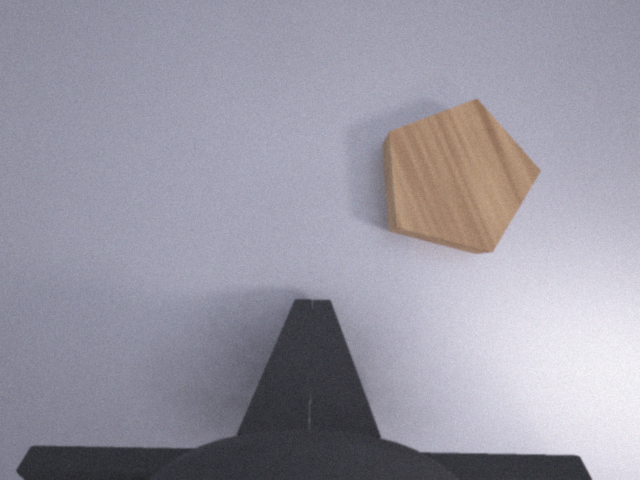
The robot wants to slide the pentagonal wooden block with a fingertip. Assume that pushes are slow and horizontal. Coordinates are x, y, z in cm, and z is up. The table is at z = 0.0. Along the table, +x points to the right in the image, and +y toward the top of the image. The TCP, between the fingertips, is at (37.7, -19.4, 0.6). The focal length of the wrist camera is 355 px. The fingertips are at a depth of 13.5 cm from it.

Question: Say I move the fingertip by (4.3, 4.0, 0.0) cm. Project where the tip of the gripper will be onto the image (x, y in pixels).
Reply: (423, 204)

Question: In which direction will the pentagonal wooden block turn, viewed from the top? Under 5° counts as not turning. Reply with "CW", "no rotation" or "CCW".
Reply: no rotation

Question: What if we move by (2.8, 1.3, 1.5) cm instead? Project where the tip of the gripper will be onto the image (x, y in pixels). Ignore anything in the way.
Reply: (394, 273)
